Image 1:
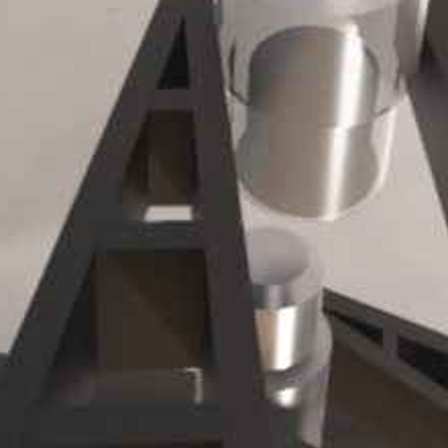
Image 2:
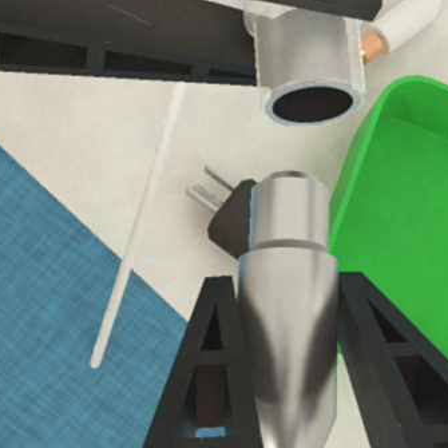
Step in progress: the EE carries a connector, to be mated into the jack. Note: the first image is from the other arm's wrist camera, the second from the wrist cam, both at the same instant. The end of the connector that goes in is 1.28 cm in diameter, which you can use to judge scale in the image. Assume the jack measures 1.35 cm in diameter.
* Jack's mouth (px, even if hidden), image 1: [305, 160]
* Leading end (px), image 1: [269, 255]
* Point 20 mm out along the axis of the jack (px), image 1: [296, 271]
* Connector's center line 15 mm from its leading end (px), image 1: [263, 341]
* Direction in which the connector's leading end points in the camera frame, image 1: [0.02, -0.81, -0.58]
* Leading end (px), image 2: [290, 181]
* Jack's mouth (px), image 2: [312, 105]
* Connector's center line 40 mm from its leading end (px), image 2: [283, 424]
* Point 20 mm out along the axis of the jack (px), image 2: [322, 220]
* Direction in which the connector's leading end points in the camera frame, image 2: [0.04, -0.97, 0.24]
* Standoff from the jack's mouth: 12 mm
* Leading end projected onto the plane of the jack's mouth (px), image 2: [285, 114]
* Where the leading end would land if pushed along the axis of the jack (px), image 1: [274, 187]
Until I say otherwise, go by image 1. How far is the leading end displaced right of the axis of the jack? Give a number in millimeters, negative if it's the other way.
-3
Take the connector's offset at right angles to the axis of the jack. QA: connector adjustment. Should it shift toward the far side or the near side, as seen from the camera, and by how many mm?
Far side, 4 mm
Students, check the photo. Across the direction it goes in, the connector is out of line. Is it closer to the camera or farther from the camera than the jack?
Closer
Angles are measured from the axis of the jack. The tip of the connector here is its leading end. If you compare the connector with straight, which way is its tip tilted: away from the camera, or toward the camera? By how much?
Away from the camera, 6 degrees
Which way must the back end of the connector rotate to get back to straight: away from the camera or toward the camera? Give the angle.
Away from the camera, 6°
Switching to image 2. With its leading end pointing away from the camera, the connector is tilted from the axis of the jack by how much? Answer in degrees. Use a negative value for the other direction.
1
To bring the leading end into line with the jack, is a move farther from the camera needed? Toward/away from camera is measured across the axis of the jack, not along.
No
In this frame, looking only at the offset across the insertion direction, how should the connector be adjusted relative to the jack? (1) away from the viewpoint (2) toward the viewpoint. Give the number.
2
